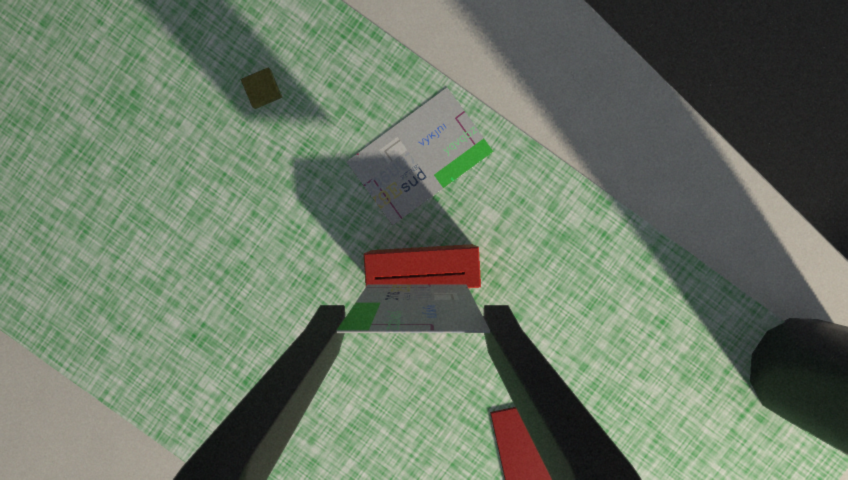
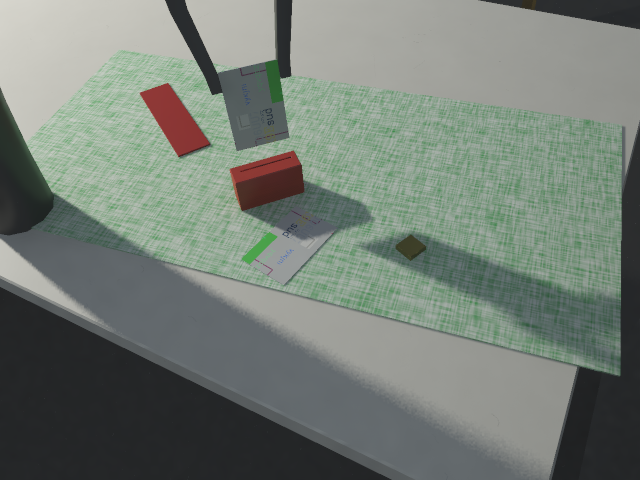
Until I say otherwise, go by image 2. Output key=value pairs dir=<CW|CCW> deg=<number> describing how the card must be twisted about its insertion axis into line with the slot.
dir=CCW deg=3
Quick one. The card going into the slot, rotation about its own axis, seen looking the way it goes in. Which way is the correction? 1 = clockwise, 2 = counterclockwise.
2
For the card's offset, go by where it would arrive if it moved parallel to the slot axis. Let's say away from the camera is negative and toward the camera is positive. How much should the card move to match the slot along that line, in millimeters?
+2 mm
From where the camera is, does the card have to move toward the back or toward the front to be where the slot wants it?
front
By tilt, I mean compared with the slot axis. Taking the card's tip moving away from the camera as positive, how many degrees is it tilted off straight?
-3°
